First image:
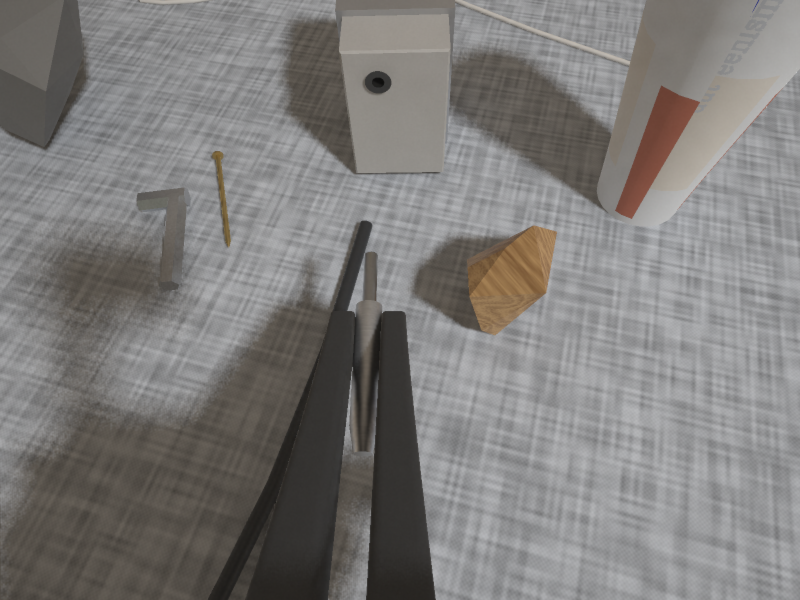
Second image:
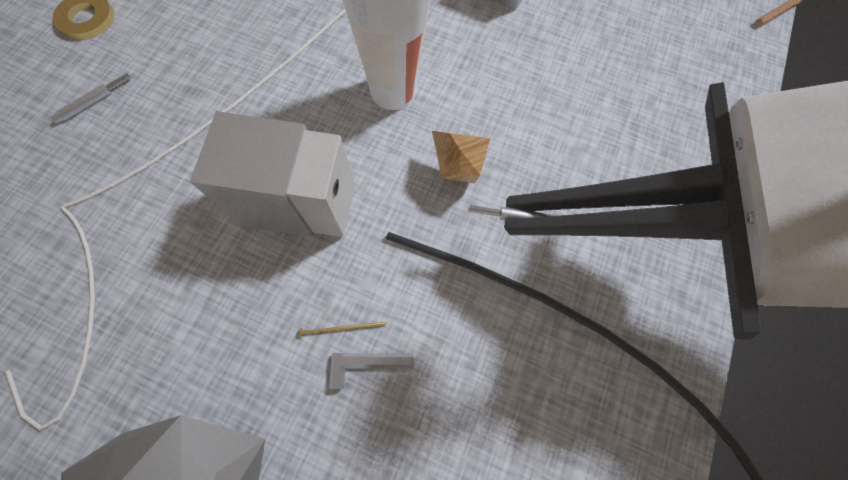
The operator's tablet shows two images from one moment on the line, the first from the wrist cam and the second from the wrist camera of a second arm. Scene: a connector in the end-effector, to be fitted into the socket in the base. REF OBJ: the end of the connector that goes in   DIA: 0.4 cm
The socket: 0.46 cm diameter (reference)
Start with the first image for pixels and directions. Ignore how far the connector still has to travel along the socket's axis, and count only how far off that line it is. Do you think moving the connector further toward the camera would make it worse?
No
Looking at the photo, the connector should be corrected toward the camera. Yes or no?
Yes
